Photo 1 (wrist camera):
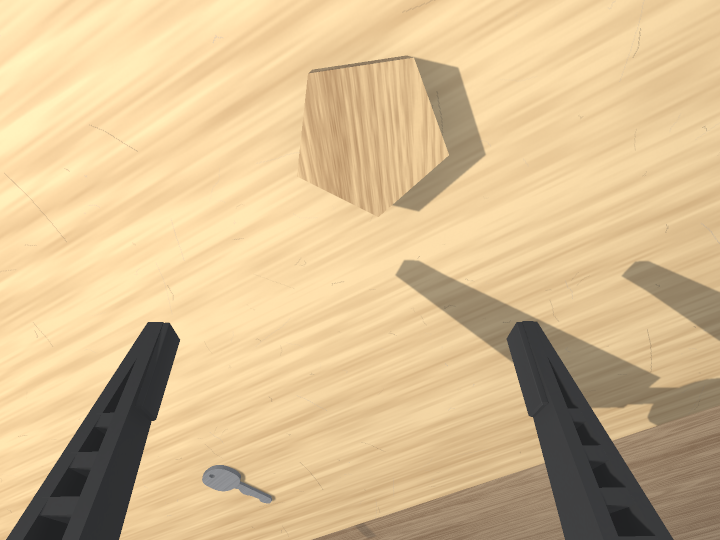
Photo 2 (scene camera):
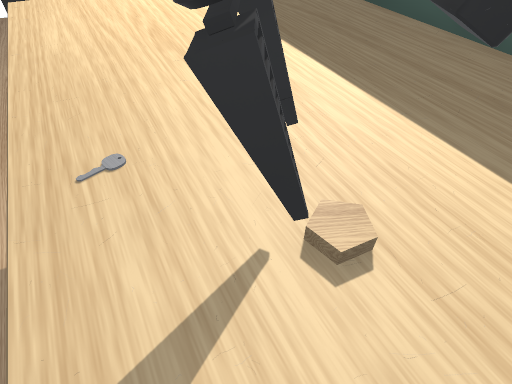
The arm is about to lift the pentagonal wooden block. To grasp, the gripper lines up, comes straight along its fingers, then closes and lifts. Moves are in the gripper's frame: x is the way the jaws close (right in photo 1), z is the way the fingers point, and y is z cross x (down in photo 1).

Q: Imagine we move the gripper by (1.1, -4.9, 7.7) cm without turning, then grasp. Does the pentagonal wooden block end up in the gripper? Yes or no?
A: No

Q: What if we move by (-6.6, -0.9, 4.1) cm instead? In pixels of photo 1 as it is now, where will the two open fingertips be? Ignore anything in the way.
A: (1, 211) and (300, 213)

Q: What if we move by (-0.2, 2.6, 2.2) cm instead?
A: (208, 316) and (469, 316)

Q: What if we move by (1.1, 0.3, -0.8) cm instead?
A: (211, 361) and (553, 359)

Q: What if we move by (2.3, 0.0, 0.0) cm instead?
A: (253, 330) and (583, 329)

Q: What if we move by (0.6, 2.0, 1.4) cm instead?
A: (223, 327) and (500, 327)

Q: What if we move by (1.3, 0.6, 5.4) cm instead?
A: (250, 218) and (502, 220)

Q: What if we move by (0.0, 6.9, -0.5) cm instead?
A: (225, 428) and (462, 426)
